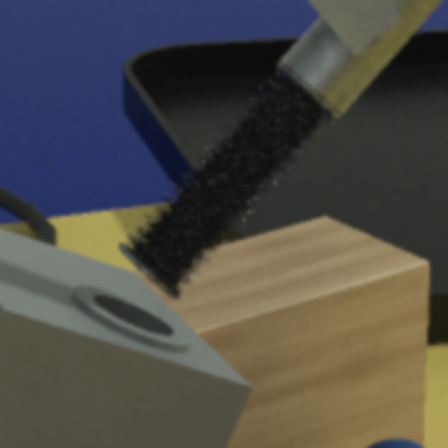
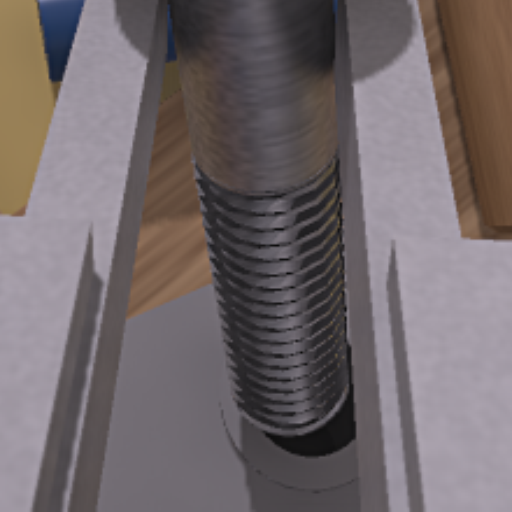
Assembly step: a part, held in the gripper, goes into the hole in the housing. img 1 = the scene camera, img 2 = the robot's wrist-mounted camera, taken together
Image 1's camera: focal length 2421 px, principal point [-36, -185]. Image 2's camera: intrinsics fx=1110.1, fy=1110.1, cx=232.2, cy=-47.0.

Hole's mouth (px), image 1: [133, 315]
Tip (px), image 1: [146, 273]
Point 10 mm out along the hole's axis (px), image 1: [153, 267]
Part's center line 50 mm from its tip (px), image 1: [319, 78]
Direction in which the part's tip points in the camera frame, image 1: [-0.67, 0.75, -0.03]
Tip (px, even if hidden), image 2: [289, 381]
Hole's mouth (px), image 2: [310, 390]
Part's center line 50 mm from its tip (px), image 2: [262, 116]
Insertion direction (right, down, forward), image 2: [-0.01, 0.54, 0.84]
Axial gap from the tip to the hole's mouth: 8 mm
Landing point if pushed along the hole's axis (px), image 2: [286, 393]
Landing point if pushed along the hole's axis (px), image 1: [131, 310]
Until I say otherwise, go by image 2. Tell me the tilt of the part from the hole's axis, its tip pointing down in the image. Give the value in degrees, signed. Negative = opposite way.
+19
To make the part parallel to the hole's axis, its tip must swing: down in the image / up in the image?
Up
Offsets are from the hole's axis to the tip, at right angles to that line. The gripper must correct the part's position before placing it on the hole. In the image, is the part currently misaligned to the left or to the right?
To the left
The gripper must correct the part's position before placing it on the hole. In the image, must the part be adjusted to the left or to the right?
To the right
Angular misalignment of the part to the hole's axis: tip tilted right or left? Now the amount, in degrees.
Right, 5°
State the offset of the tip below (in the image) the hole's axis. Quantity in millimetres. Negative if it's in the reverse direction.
0
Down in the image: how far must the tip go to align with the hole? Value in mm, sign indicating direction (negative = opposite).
0
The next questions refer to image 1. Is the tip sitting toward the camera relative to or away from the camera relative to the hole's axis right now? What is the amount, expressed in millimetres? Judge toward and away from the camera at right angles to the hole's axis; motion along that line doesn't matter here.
Away, 3 mm
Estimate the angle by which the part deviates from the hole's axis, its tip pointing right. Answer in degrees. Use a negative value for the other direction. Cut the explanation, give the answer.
-18
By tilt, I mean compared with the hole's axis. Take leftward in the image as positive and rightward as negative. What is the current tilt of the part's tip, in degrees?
18°
